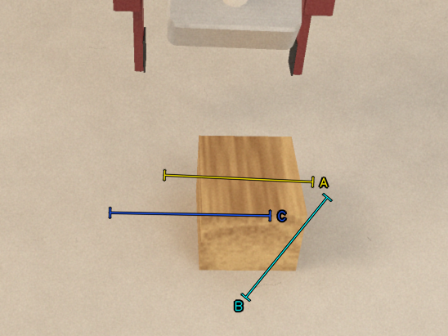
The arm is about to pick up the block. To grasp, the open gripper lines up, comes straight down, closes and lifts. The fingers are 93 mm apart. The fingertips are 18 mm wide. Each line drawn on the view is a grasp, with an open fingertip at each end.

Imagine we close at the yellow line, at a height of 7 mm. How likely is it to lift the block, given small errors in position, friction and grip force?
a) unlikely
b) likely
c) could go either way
b
